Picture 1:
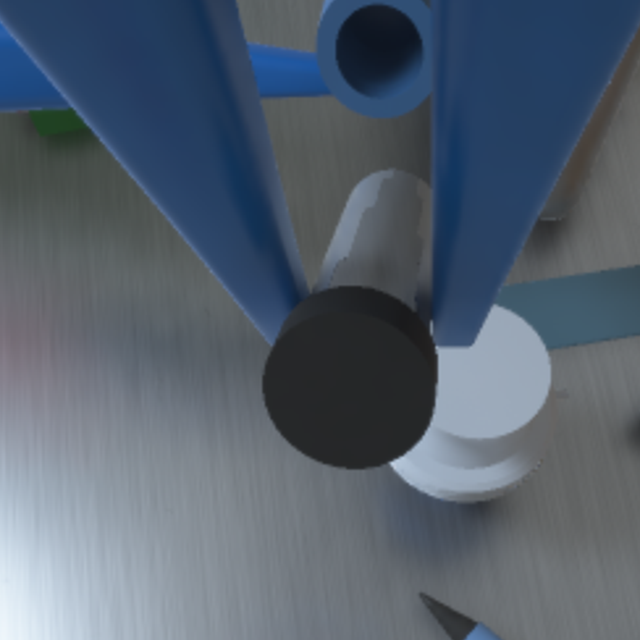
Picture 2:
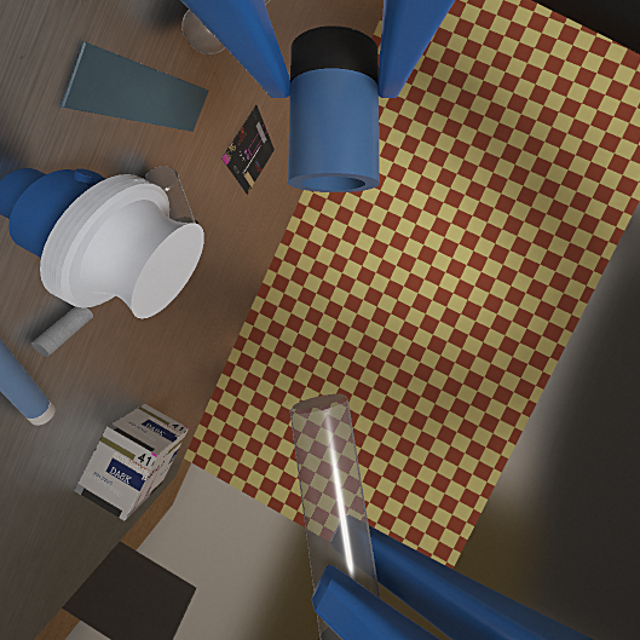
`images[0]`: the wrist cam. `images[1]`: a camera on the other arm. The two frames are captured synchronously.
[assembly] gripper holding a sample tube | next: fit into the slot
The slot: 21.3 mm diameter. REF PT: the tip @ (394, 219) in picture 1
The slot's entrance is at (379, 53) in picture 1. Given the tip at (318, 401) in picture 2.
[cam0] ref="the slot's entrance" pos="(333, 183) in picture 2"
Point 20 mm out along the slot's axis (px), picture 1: (375, 86)
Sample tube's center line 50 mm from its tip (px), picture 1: (367, 322)
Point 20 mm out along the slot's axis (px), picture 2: (333, 243)
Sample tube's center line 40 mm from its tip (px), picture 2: (339, 542)
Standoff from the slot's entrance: 70.2 mm
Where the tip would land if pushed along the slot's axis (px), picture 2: (321, 187)
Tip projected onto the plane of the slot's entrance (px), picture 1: (403, 77)
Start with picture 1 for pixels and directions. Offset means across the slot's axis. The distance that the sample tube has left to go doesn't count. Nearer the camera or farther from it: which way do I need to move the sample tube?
Nearer the camera.
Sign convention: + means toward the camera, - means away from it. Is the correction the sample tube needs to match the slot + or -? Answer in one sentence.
The correction is +.
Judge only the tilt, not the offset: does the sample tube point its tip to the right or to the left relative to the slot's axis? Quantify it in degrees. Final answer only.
Right, 4°
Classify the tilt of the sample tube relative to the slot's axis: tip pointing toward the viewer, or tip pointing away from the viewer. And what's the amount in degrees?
Away, 10°
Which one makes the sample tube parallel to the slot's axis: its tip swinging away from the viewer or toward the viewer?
Toward
